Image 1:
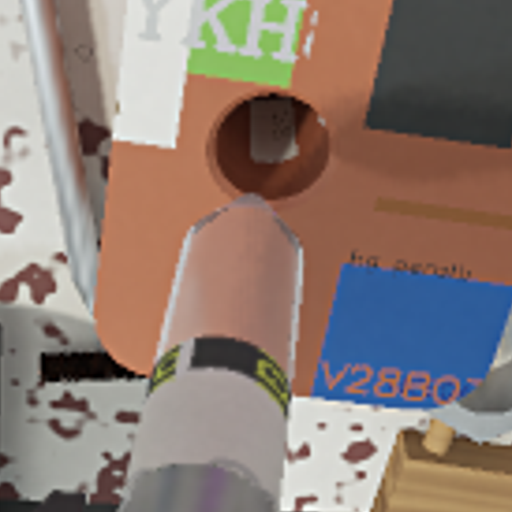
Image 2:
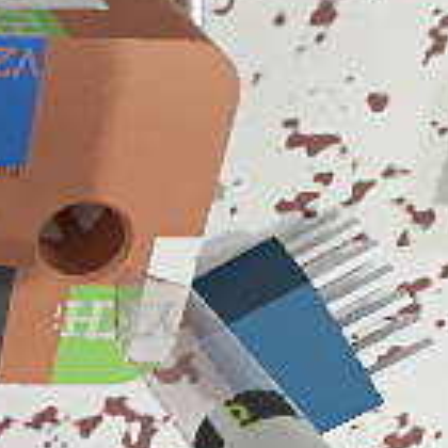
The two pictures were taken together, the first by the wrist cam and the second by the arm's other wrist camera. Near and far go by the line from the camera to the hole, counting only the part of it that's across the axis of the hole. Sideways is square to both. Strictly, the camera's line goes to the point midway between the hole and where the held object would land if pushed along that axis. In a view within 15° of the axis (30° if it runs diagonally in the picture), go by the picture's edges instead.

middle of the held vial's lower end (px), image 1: (251, 206)
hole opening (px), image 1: (272, 151)
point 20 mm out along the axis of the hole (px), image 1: (277, 227)
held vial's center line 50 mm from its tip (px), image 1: (204, 482)
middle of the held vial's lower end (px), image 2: (124, 276)
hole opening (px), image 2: (83, 243)
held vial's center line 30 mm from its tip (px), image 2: (218, 398)
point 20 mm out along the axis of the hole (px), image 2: (121, 316)
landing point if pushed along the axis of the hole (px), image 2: (100, 234)
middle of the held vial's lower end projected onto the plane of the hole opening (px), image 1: (250, 161)

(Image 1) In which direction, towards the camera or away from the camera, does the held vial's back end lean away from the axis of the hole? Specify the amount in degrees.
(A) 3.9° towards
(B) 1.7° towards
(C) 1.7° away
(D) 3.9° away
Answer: C

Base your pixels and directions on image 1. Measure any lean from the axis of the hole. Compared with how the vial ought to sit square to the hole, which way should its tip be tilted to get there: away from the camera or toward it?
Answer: Away from the camera

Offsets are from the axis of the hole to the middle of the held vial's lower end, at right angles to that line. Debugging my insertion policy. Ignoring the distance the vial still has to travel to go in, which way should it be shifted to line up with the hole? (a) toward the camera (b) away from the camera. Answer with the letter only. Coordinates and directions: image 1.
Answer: a

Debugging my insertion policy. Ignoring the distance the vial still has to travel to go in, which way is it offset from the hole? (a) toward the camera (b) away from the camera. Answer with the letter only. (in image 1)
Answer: b

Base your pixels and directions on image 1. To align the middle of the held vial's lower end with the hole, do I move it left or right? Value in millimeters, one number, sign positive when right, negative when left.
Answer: 2.9

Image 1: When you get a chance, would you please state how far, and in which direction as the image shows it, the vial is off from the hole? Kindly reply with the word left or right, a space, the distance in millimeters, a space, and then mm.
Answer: left 2.9 mm

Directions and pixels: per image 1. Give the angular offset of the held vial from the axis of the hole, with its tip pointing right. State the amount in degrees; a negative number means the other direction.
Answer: 5.8

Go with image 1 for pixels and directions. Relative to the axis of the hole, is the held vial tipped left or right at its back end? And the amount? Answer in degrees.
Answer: left, 5.8°
